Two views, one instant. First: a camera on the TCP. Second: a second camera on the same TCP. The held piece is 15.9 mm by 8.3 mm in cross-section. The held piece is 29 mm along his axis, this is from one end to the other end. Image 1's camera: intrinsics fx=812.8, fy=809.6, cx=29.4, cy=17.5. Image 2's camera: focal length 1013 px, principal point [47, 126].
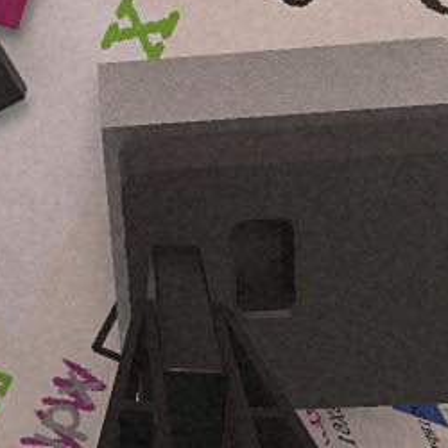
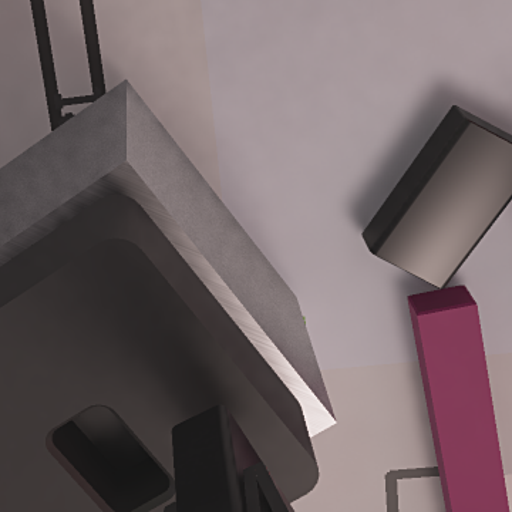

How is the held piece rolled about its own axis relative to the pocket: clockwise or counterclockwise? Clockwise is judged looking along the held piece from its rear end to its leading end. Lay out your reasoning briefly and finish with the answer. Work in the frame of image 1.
Across its leading end, its midline runs from [147, 284] to [198, 286]
Matched to the pocket, that would run from [147, 286] to [198, 284]
So it's rolled about 6° clockwise
So: clockwise
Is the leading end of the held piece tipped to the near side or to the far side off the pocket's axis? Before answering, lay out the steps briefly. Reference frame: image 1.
Leading end at [172, 285]
20 mm back along its center line: [185, 371]
If it were straight, that would be at [188, 366]
The difference has a component of 4.4 px to the far side
At about 6.09 px/mm, that's 4.4 / 6.09 = 0.7 mm
Its rear end leans asin(0.7 / 20) = 2° that way, so its leading end points to the near side
So: near side
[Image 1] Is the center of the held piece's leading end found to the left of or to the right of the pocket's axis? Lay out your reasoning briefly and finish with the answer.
Leading end at [172, 285], pocket at [266, 269]
Gap along the axis ≈ 8.0 mm
Pushed straight in, it lands at [167, 259]
Its miss has a component of 91.5 px left
Scale that way ≈ 5.77 px/mm
Offset = 91.5 / 5.77 = 15.9 mm
So: left
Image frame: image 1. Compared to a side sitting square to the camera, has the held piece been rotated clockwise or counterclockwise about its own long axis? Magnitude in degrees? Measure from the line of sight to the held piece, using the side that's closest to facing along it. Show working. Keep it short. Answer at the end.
Across its leading end, its midline runs from [147, 284] to [198, 286]
Square to the camera, that would run from [147, 288] to [198, 283]
So it's rolled about 10° clockwise
So: 10° clockwise
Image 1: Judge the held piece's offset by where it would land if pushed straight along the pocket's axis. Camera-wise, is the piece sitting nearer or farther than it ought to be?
nearer
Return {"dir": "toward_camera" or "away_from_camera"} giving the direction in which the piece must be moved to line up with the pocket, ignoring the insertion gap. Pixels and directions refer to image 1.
{"dir": "away_from_camera"}
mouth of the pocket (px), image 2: [111, 464]
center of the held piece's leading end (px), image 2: [225, 459]
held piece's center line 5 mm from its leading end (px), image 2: [228, 483]
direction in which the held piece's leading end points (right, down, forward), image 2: [0.08, -0.30, 0.95]
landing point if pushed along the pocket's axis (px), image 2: [220, 422]
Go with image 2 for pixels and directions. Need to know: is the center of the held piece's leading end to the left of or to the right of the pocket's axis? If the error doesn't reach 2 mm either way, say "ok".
right
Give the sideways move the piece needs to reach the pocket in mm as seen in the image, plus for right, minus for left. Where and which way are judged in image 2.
-15.8 mm
